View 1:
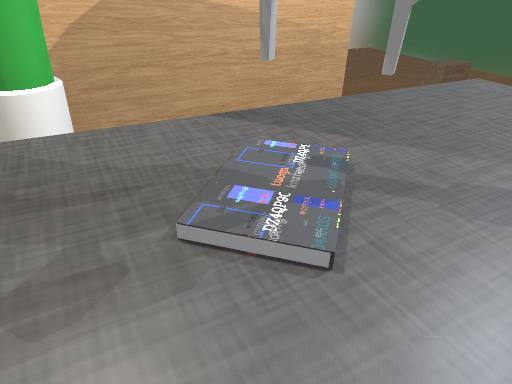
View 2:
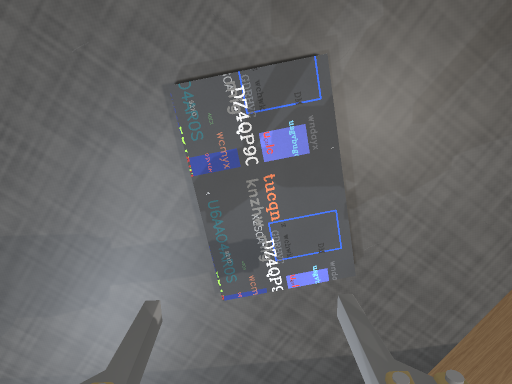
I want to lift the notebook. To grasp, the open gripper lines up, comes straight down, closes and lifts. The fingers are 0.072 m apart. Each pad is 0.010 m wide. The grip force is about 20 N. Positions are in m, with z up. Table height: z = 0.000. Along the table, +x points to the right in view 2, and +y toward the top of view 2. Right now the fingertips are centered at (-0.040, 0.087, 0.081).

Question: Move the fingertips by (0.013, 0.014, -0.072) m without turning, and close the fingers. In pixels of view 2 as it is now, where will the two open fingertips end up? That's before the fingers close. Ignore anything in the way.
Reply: (209, 217) and (329, 214)

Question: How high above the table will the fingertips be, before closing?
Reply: 0.009 m

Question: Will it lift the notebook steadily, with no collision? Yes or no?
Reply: No
